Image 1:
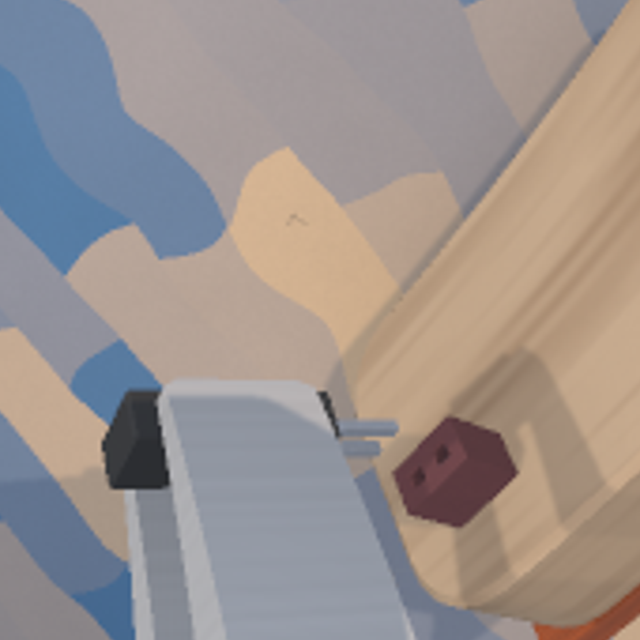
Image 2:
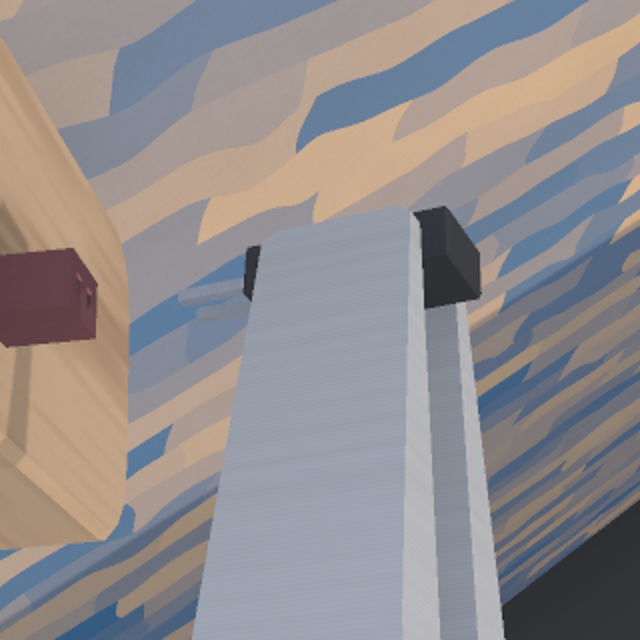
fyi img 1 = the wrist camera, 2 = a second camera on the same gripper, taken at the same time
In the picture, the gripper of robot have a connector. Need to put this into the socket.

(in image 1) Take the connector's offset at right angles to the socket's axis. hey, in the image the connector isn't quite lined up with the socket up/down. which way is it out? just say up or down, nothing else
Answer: up
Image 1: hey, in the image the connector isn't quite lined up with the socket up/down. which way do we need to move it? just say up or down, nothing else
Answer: down
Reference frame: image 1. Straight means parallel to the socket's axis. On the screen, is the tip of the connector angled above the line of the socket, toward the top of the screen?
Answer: Yes
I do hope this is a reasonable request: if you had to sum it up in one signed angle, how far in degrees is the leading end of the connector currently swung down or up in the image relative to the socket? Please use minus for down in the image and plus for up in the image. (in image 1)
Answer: +14°
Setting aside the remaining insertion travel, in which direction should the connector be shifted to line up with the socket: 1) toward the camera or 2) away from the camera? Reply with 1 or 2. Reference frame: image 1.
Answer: 2
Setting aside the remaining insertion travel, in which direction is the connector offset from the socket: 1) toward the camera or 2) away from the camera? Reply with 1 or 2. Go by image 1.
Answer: 1
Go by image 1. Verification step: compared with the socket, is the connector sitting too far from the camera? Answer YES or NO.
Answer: NO
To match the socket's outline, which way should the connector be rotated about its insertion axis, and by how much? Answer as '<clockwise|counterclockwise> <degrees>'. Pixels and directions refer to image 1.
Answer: counterclockwise 9
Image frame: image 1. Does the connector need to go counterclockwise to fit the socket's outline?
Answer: Yes
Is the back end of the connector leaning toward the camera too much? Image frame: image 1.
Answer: No
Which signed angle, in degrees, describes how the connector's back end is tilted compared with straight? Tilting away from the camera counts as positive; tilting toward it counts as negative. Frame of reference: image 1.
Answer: +11°
